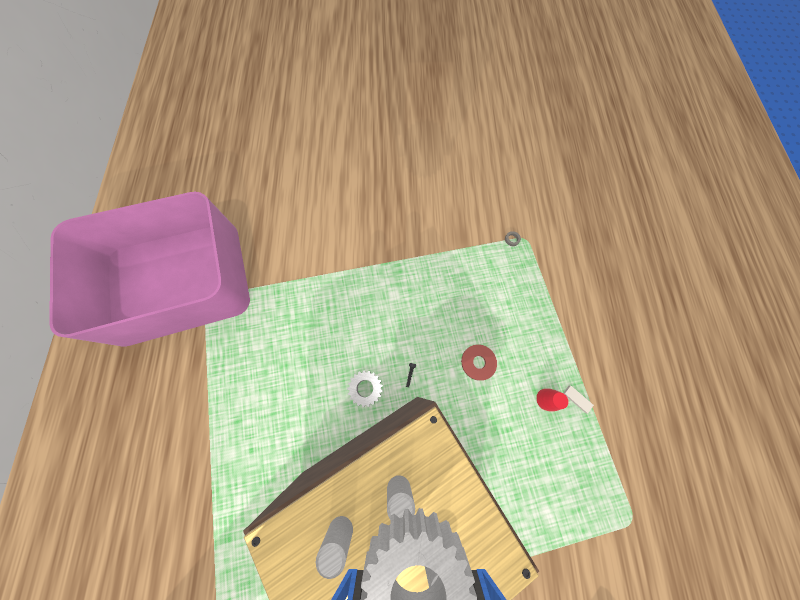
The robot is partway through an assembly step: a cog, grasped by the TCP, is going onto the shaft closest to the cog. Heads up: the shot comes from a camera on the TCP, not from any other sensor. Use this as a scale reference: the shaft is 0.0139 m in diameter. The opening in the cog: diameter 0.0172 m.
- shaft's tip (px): (401, 510)
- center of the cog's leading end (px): (415, 564)
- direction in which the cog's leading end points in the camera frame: [0.00, 0.18, 0.98]
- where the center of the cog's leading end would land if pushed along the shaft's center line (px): (408, 518)

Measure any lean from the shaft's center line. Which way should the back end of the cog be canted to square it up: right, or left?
It should be canted right.

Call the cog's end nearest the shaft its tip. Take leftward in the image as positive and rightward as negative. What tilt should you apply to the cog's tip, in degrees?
3°

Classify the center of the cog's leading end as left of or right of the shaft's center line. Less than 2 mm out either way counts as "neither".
right

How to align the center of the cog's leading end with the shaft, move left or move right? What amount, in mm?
left, 2.9 mm

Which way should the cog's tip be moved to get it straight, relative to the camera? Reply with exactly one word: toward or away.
away

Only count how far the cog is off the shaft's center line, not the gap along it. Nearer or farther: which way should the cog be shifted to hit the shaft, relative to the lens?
Nearer
